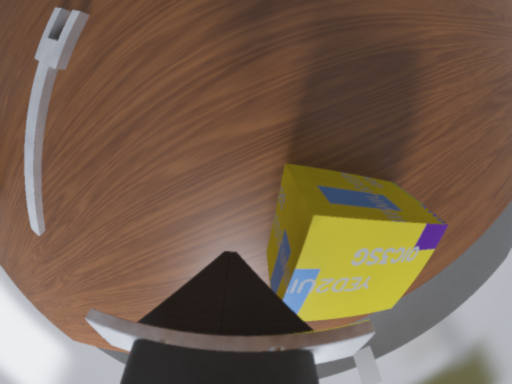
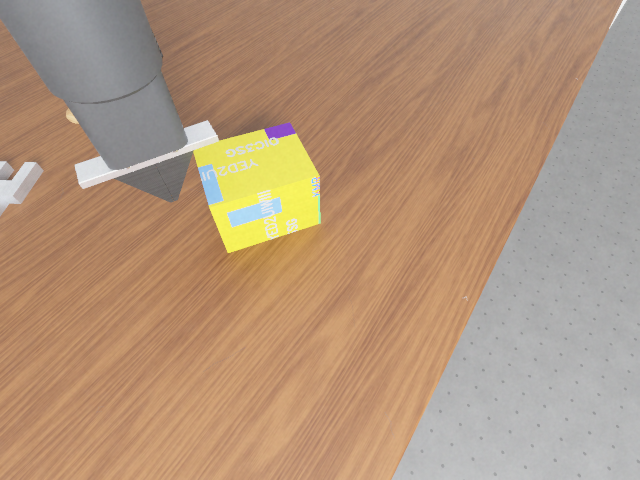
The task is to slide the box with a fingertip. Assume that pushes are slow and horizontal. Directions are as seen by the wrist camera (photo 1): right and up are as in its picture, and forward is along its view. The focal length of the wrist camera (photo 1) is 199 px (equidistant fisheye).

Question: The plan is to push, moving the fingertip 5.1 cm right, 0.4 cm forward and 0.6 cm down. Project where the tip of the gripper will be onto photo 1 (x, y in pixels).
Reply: (325, 260)

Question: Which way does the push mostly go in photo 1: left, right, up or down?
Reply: right

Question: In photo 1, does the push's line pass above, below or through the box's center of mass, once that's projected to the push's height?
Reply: Through it

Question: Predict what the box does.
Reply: It slides along with almost no turn.

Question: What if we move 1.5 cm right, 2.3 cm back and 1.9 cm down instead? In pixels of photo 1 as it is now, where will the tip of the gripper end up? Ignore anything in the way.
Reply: (261, 313)
